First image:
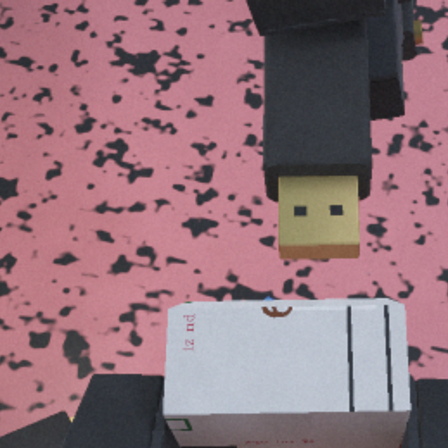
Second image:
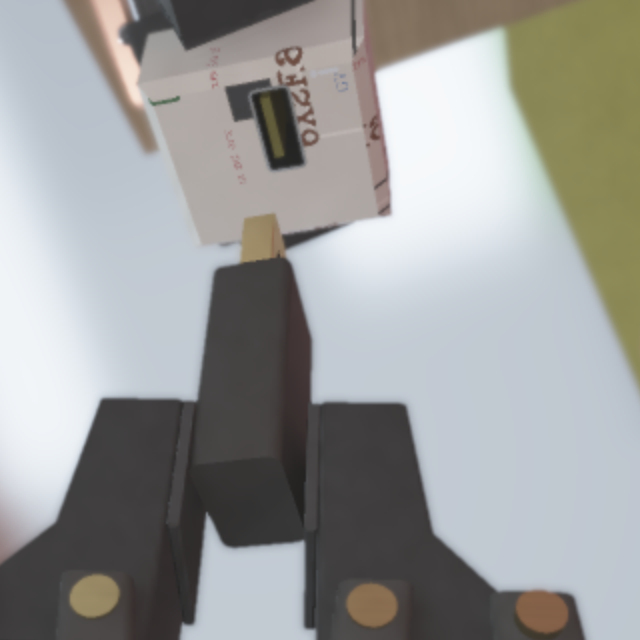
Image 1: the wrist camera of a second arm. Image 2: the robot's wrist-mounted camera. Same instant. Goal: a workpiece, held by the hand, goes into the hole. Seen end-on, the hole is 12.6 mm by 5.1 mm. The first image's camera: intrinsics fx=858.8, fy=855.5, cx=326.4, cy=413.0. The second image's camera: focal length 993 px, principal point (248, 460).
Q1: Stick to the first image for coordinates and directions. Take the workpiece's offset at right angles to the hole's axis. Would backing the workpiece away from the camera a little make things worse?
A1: No
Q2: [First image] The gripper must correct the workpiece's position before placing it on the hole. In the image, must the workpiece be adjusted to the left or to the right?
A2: To the left
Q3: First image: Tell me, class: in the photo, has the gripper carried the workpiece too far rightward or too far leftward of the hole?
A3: It has carried it too far rightward.
